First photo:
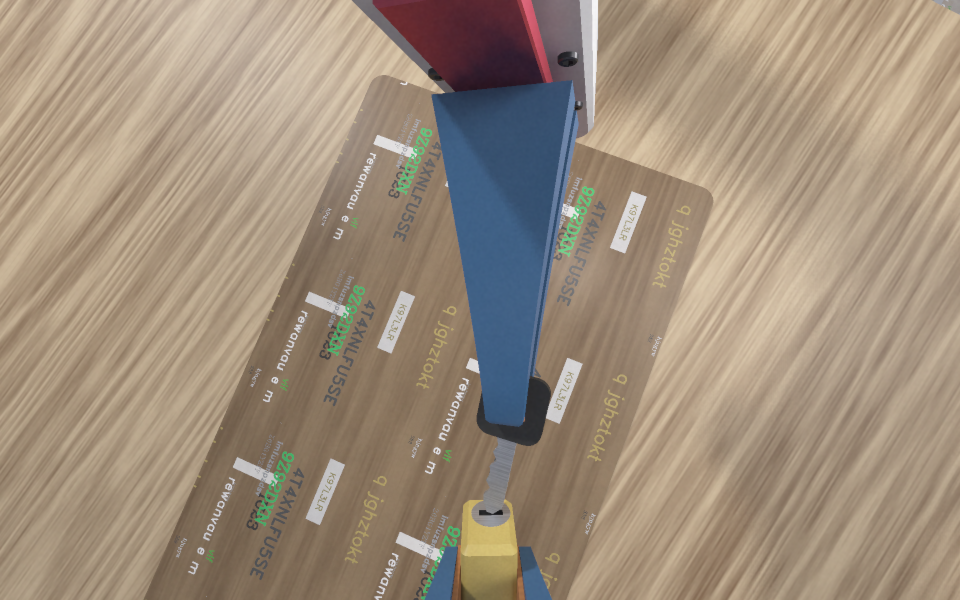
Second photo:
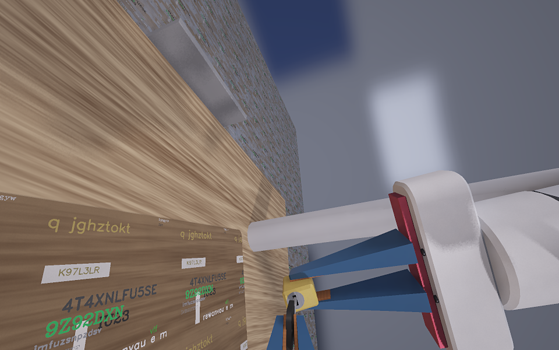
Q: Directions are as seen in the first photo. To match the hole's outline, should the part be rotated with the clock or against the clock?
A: against
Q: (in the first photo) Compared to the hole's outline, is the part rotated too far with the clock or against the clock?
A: with
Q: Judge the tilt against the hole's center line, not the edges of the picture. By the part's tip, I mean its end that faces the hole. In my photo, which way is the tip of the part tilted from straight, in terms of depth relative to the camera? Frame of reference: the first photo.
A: Toward the camera
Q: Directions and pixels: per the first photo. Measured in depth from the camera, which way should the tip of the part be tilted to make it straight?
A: Away from the camera
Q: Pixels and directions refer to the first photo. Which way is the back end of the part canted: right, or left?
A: It's canted right.
